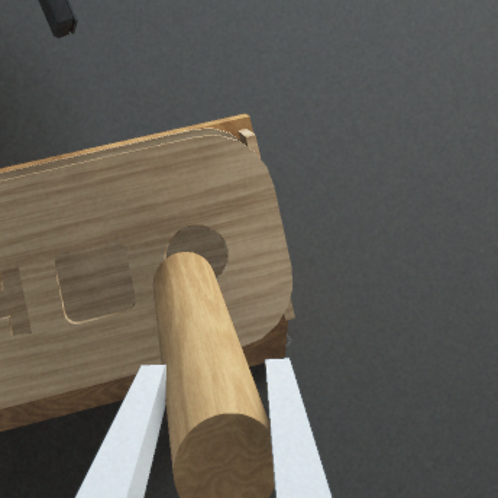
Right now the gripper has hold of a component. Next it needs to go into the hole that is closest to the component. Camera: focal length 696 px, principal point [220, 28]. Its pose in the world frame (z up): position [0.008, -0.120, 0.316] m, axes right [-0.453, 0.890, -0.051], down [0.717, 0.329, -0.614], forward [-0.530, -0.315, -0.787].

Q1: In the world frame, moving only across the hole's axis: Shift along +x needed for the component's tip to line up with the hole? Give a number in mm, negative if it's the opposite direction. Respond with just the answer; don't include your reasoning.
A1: -4.7
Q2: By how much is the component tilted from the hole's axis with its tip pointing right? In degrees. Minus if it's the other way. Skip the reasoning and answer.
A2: -2
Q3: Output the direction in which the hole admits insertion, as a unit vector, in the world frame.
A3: [-0.45, -0.37, -0.81]
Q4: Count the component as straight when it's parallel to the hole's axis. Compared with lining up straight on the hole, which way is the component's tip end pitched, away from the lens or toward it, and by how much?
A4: Toward the lens, 3°
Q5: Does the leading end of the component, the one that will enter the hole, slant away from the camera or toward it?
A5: toward
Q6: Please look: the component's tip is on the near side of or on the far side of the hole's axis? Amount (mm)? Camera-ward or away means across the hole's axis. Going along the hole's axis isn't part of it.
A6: 3.0 mm to the far side
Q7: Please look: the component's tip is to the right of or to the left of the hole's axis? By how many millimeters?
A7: 4.6 mm left
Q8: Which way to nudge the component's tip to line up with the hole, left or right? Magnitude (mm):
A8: 4.6 mm right
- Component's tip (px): [184, 283]
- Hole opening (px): [196, 257]
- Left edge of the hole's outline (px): [166, 263]
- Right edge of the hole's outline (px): [226, 252]
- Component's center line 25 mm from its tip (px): [192, 320]
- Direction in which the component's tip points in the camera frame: [-0.14, 0.00, 0.99]
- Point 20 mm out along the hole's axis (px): [200, 278]
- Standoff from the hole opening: 11.9 mm
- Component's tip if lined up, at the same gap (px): [199, 269]
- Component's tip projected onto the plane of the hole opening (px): [182, 270]
